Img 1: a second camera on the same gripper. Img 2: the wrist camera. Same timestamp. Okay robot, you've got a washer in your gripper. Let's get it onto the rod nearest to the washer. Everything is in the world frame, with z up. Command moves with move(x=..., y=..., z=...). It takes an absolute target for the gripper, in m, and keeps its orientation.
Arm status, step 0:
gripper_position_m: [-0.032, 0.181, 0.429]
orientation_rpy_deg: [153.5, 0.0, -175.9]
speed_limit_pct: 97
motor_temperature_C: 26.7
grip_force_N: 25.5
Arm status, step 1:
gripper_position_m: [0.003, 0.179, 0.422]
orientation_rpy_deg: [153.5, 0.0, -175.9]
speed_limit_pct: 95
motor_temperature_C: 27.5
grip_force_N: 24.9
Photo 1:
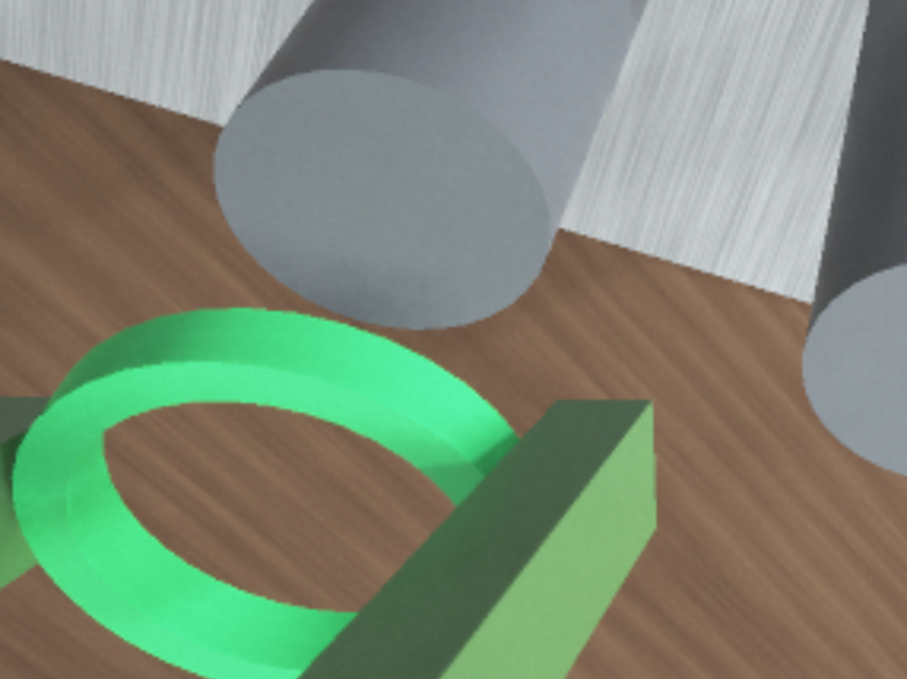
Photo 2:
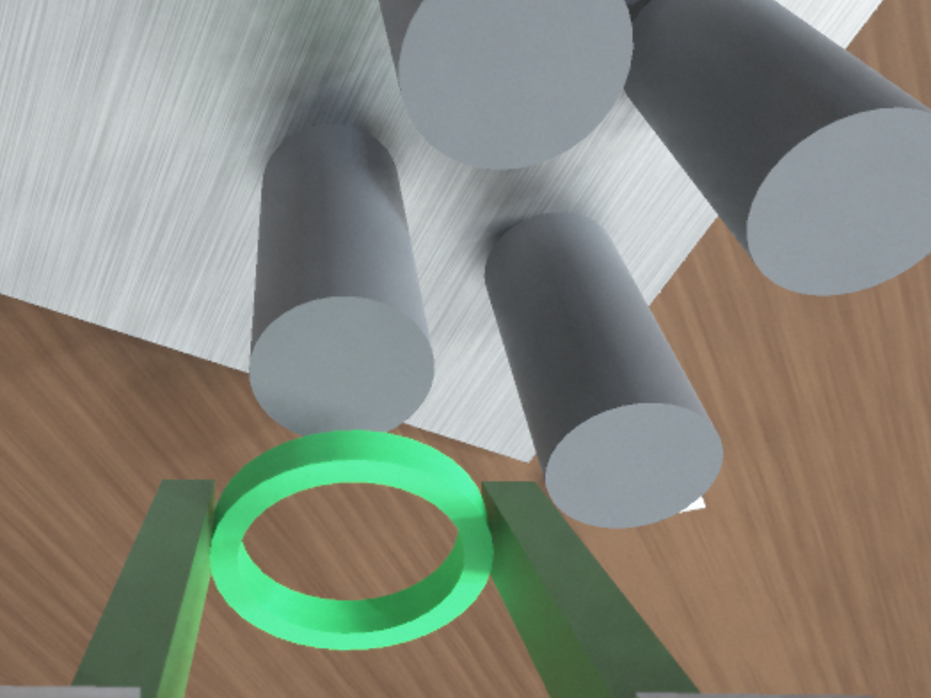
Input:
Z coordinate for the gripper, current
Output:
0.422 m
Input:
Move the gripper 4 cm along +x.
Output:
move(x=0.043, y=0.179, z=0.422)
